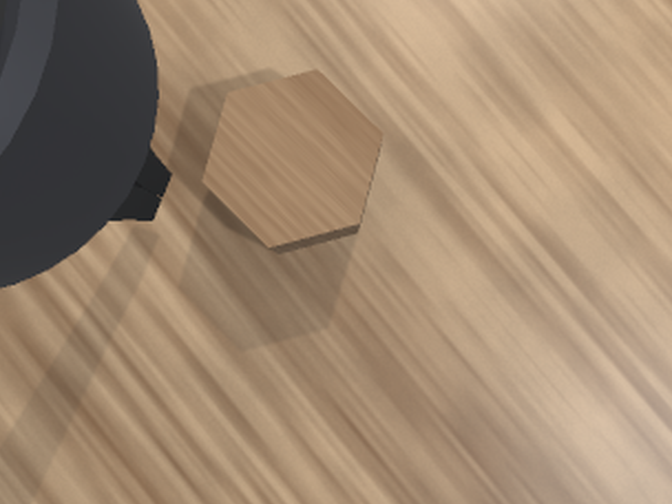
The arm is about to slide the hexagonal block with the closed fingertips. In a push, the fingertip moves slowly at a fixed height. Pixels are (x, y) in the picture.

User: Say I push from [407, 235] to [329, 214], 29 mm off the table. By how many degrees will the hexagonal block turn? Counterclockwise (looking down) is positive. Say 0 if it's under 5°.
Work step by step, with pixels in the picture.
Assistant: In the picture, it goes mostly left.
The center of mass is at [297, 167]. Projected to the push's height, it's at [294, 162].
The push's line passes below the center of mass.
Pushing left, below the center of mass, turns it clockwise.
Answer: -11
